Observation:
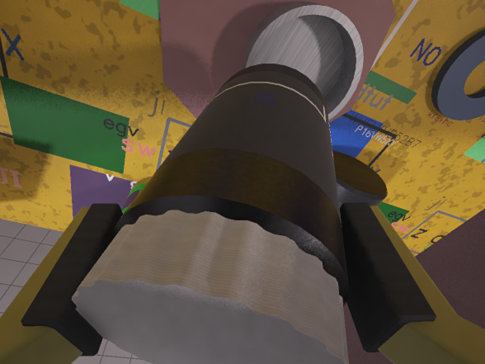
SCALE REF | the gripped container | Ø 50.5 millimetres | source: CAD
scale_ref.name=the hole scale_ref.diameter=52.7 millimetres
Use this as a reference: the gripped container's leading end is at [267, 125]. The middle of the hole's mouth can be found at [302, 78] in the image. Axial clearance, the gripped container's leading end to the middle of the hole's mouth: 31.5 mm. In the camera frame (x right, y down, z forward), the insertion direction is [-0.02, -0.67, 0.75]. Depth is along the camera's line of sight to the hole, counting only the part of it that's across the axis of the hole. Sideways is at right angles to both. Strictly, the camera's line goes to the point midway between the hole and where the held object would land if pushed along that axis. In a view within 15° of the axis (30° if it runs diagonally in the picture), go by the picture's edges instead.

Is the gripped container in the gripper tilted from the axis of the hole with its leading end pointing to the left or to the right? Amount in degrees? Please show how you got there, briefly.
Leading end at [267, 125]
50 mm back along its center line: [246, 199]
If it were straight, that would be at [286, 200]
The difference has a component of 33.8 px to the left
At about 3.3 px/mm, that's 33.8 / 3.3 = 10.2 mm
Its tail end leans asin(10.2 / 50) = 12° that way, so its leading end points to the right
Answer: right, 12°
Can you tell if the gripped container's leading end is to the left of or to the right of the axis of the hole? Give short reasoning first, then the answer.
Leading end at [267, 125], hole at [302, 78]
Gap along the axis ≈ 31.5 mm
Pushed straight in, it lands at [261, 99]
Its miss has a component of 46.6 px to the left
Scale that way ≈ 2.03 px/mm
Offset = 46.6 / 2.03 = 23.0 mm
Answer: left
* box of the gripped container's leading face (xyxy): [217, 67, 322, 168]
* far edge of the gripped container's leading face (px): [287, 165]
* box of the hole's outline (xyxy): [251, 15, 356, 126]
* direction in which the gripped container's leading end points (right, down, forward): [0.22, -0.66, 0.72]
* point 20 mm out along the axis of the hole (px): [312, 91]
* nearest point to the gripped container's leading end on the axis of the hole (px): [318, 101]
